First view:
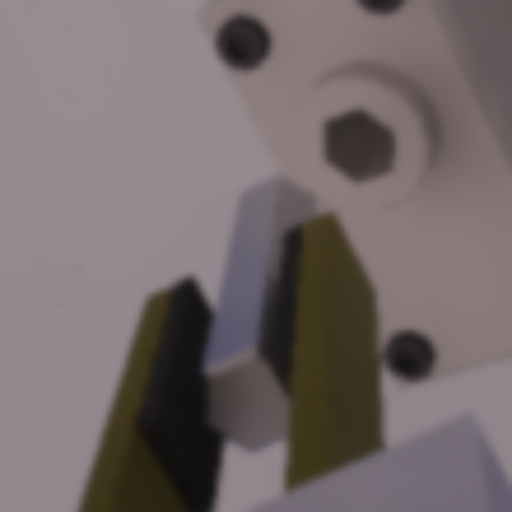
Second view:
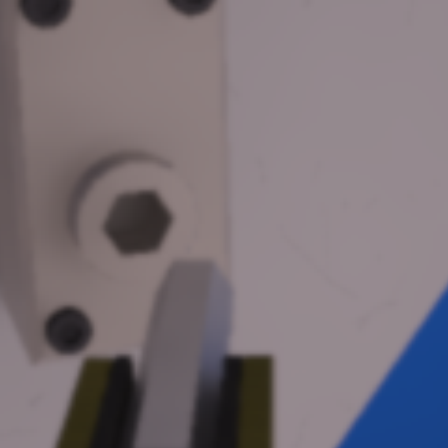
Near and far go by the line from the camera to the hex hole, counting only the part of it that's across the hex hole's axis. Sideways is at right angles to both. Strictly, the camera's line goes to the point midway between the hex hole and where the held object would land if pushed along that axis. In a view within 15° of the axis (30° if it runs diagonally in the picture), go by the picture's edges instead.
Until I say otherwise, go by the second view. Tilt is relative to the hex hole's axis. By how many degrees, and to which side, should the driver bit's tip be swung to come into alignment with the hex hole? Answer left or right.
20.0 degrees, left

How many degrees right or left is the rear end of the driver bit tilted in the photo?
20.0° left.

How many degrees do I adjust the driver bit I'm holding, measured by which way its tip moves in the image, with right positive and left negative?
-20.0°

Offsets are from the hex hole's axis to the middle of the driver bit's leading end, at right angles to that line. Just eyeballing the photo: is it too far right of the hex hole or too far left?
It's too far right.

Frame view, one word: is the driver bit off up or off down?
down

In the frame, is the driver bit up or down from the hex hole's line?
It's down from the line in the frame.

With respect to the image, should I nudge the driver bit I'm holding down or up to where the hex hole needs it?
up
